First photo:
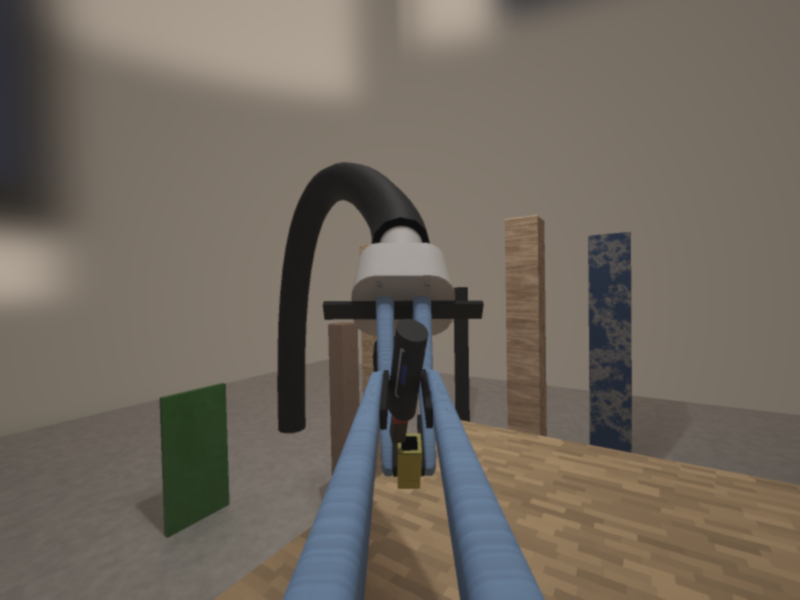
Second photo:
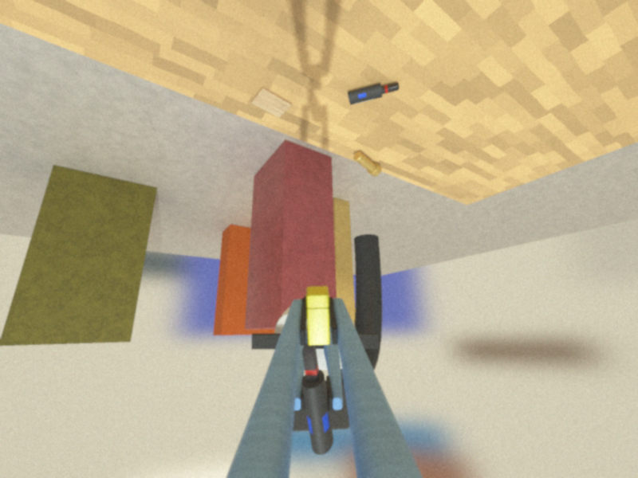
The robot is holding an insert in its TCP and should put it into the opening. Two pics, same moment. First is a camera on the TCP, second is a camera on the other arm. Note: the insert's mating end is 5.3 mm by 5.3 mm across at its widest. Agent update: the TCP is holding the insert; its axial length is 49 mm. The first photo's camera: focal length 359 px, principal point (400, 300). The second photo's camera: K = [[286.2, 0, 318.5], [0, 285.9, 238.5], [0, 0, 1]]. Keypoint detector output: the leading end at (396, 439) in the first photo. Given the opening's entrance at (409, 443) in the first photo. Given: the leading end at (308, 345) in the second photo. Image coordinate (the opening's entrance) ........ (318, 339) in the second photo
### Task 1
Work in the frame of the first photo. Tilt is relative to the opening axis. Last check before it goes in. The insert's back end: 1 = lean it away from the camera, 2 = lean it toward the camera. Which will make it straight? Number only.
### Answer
2
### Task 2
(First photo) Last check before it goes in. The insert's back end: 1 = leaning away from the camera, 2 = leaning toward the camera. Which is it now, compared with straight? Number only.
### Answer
1
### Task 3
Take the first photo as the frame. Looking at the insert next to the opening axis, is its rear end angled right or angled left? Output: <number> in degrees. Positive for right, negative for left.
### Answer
6
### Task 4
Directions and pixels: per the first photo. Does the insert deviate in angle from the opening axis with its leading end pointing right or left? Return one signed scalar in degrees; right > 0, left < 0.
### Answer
-6
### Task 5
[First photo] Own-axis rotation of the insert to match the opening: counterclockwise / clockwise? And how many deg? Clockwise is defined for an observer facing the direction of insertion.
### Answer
Clockwise, 12°
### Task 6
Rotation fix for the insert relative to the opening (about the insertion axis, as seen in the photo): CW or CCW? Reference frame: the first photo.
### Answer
CW
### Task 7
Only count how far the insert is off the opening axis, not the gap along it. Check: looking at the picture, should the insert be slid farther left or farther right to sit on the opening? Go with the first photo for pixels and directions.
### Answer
Farther right
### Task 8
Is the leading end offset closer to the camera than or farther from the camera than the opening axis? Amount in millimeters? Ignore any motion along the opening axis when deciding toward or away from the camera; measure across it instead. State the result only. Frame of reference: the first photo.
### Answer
Closer, 1 mm
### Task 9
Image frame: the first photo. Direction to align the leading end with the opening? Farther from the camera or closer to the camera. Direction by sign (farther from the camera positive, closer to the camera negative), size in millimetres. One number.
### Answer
1
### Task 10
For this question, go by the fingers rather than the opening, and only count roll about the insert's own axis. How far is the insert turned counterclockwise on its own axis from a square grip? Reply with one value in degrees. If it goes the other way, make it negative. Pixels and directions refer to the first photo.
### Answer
12
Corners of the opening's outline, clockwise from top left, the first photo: (401, 436), (416, 436), (417, 450), (401, 450)
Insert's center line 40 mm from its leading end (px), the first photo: (408, 352)
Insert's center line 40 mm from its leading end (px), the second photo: (320, 424)
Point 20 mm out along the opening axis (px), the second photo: (320, 377)
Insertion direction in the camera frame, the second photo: [-0.03, -0.97, -0.23]
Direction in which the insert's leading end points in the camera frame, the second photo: [-0.13, -0.98, -0.11]
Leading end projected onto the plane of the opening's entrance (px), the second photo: (308, 338)
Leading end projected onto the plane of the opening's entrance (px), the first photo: (396, 444)
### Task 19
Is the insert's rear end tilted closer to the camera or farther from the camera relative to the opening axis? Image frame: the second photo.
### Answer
Closer
